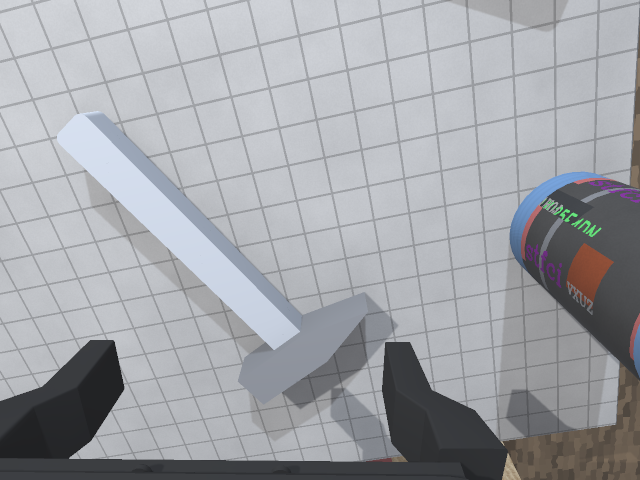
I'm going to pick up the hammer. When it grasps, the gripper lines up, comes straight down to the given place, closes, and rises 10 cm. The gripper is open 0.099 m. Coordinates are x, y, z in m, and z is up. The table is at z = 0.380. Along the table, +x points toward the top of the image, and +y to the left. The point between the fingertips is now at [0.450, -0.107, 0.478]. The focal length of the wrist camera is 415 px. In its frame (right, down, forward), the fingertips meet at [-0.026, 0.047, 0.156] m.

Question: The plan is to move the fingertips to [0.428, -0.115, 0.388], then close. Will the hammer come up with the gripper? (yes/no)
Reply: yes

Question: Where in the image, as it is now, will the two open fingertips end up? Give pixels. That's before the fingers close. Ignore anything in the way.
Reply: [208, 298] and [374, 299]

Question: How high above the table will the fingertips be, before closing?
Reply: 0.008 m

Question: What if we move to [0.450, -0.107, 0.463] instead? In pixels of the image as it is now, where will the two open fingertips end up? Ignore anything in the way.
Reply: [136, 343] and [378, 345]

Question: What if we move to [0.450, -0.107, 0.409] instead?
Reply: [179, 281] and [366, 282]
